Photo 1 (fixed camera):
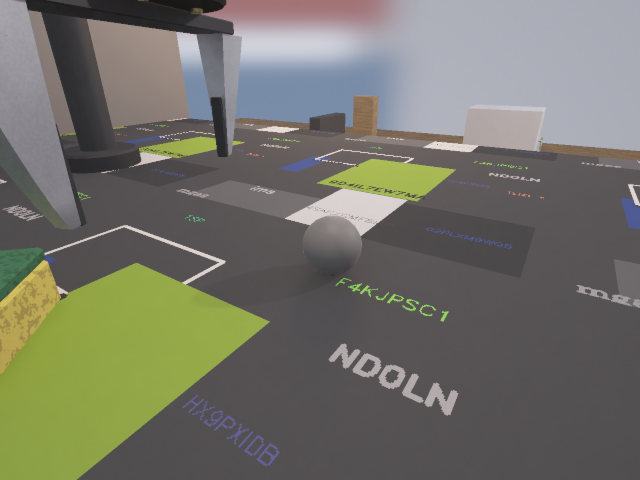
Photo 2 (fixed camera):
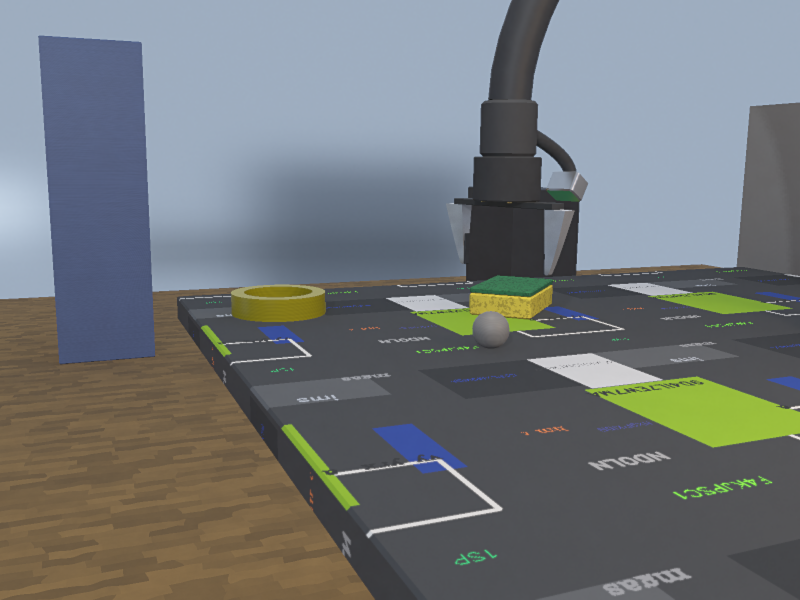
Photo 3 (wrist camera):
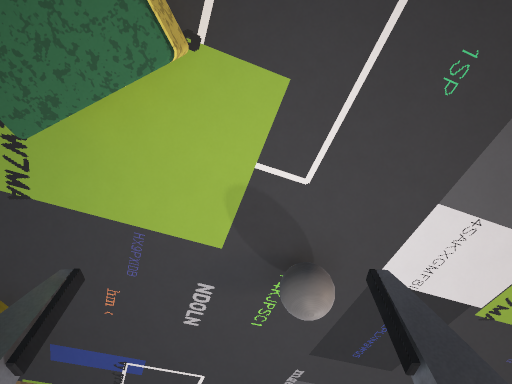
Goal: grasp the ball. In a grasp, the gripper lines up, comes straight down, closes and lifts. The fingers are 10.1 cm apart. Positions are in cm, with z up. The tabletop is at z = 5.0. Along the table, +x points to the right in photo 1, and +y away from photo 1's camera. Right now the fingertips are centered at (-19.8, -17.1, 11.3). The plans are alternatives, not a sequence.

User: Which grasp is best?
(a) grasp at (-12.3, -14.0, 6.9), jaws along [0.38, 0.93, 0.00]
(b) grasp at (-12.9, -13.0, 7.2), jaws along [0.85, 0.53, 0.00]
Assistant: (a)

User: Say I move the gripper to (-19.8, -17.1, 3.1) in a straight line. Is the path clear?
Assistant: No

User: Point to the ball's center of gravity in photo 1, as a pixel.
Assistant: (332, 245)

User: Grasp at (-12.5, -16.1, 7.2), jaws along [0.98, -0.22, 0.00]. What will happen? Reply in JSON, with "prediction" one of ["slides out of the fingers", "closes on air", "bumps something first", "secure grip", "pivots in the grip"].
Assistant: {"prediction": "slides out of the fingers"}

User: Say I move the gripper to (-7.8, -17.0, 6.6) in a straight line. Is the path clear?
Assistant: Yes

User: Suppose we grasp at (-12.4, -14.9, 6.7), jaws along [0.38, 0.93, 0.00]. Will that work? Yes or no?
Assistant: Yes

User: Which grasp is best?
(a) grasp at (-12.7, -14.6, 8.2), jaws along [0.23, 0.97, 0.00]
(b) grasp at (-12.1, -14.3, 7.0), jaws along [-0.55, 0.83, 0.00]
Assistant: (b)

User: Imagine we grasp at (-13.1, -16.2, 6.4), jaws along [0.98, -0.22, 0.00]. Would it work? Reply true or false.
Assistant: false

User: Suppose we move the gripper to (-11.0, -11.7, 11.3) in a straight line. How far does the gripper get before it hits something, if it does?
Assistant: All the way

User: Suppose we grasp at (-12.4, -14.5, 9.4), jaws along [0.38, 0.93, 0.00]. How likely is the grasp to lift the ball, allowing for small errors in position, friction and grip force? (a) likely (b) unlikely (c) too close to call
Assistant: b
